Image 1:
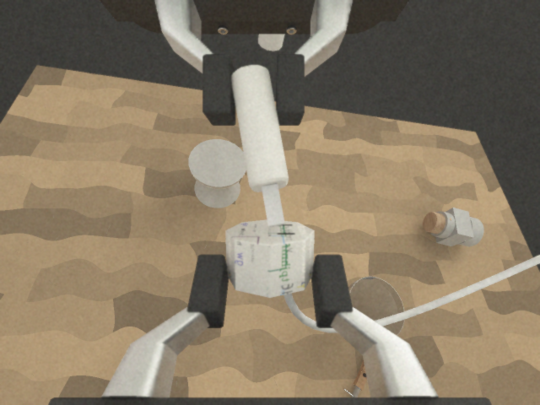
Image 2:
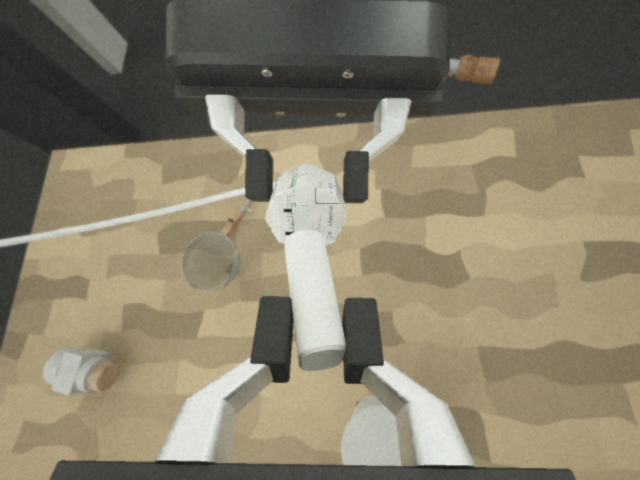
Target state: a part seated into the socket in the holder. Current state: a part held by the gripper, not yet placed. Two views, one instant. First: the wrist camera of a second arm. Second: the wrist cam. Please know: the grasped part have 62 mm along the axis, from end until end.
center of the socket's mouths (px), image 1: (285, 229)
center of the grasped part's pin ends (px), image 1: (276, 225)
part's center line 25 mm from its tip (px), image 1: (266, 165)
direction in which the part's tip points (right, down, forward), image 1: [0.17, 0.98, -0.10]
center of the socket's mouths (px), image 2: (291, 222)
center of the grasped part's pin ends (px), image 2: (299, 217)
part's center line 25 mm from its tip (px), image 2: (307, 265)
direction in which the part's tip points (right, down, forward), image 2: [-0.16, -0.80, 0.58]
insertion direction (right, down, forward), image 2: [0.01, -0.61, 0.79]
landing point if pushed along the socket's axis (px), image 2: (299, 214)
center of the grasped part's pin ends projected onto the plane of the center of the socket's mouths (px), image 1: (276, 232)
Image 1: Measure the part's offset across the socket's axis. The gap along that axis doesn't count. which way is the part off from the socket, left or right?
left
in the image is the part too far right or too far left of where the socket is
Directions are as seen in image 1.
too far left
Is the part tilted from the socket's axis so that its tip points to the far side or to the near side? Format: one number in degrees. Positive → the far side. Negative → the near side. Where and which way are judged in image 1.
-15.5
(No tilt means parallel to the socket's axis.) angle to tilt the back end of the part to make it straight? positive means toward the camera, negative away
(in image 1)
+15.5°
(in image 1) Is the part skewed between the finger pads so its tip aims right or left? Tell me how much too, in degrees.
10.0 deg right
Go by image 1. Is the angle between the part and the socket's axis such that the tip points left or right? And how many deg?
10.6 deg right
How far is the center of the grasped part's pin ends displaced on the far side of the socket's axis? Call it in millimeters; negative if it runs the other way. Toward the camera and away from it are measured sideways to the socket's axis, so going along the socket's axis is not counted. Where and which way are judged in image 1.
-4.6
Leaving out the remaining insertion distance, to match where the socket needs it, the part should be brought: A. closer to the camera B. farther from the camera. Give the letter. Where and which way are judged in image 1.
B
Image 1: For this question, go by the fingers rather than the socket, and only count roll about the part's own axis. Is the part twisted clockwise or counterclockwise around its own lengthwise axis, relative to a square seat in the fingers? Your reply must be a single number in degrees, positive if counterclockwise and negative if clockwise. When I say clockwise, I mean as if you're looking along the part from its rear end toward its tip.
-1.4
